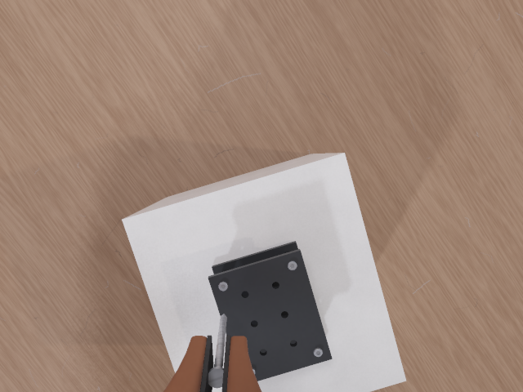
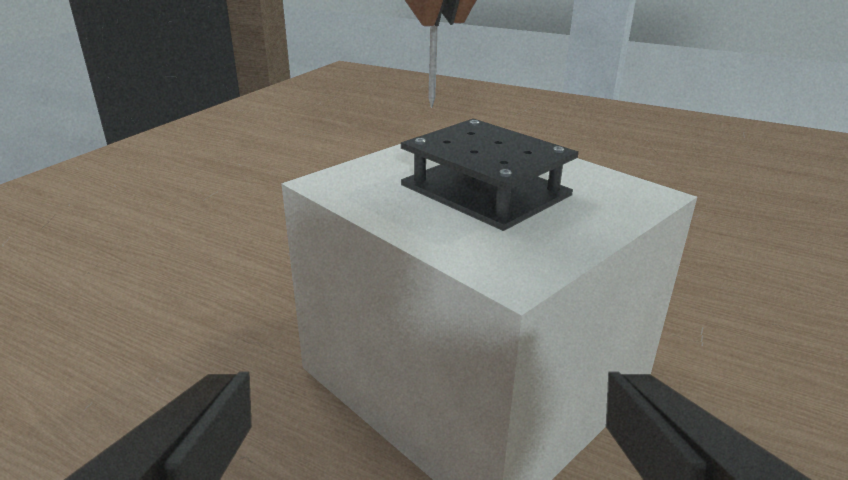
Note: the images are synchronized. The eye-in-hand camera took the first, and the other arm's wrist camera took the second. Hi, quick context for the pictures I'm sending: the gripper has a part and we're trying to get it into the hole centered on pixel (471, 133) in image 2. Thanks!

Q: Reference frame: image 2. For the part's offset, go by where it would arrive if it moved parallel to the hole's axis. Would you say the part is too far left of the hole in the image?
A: Yes
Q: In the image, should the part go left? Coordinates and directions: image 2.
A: No
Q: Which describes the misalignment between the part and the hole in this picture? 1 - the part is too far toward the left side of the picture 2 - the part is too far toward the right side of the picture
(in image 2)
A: 1
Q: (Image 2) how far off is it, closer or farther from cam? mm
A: closer, 16.8 mm
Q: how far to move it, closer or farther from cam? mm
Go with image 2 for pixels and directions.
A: farther, 16.8 mm
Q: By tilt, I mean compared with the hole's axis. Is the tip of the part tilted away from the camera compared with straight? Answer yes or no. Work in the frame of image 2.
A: no
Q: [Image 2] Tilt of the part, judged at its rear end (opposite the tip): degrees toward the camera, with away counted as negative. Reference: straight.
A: -2°
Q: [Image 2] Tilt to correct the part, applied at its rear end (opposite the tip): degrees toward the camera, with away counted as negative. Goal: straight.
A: 2°
